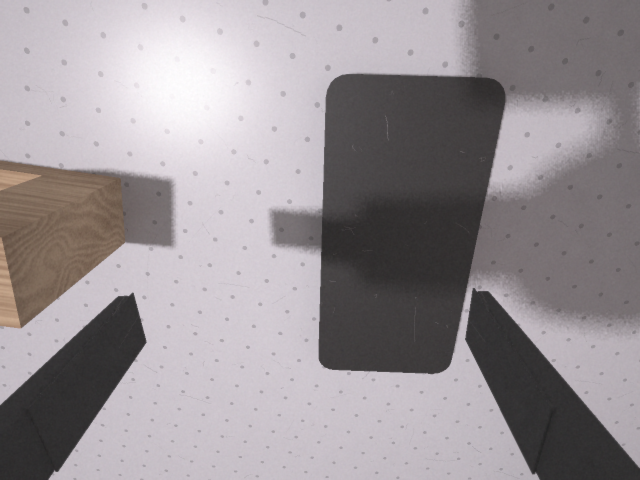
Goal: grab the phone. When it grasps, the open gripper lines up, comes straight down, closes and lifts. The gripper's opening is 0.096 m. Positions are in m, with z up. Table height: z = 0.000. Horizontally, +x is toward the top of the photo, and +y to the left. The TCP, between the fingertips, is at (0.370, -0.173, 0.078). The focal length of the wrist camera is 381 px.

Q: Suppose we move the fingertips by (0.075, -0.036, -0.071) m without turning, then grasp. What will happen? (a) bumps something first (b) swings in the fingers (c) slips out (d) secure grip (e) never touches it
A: e

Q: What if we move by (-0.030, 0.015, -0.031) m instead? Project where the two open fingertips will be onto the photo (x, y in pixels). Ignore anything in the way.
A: (153, 333) and (393, 331)
